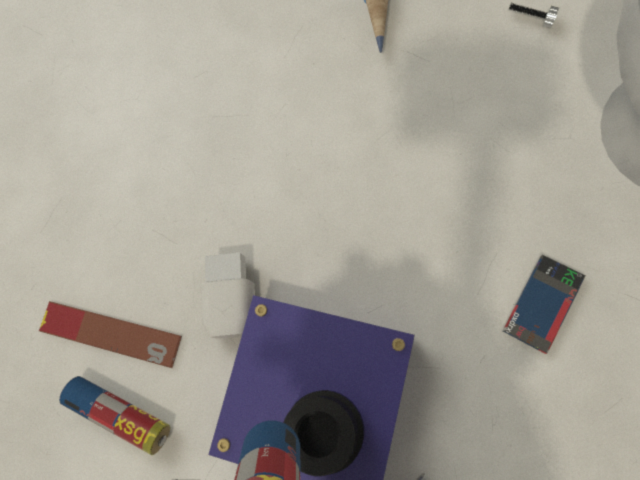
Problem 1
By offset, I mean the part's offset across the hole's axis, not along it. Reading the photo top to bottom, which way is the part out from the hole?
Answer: Toward the top
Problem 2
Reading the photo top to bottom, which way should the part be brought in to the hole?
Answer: Toward the bottom
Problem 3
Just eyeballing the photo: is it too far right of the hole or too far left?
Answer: It's too far left.
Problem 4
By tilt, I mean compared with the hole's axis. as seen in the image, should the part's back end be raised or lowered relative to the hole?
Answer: it should be raised.
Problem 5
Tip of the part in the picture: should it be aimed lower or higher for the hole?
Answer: lower
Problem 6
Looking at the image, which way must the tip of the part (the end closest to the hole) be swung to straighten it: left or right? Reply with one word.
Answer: right
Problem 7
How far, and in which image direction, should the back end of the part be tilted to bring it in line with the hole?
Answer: 10° to the left
